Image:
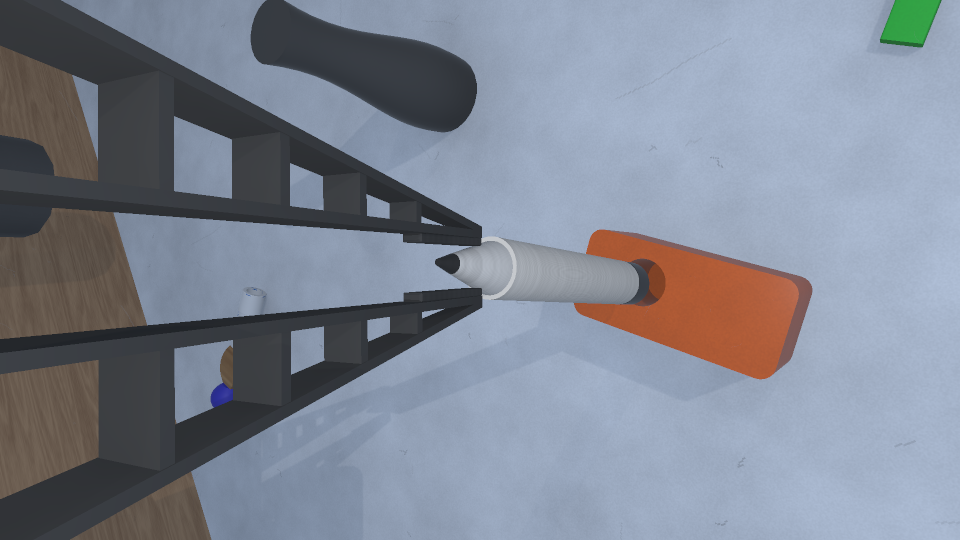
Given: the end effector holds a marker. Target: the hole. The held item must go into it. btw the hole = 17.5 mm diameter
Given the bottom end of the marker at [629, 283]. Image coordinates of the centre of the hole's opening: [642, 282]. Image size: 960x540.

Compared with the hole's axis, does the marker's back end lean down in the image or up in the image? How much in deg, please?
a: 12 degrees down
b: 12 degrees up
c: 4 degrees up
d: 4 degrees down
c

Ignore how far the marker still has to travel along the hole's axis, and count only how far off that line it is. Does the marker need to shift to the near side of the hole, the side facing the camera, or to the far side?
far

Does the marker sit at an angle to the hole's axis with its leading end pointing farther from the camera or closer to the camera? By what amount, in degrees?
1 degree farther

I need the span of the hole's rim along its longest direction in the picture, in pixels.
48

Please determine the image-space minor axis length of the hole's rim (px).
46

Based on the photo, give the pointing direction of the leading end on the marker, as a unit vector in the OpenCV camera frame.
[0.57, 0.07, 0.81]

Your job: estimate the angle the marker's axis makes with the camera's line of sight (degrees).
21

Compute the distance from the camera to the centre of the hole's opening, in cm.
22.8 cm

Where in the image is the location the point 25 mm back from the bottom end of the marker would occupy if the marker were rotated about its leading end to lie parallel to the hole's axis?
[598, 285]

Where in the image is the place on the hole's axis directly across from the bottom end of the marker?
[623, 283]

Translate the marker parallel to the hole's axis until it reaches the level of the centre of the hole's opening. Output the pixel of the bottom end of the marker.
[647, 282]
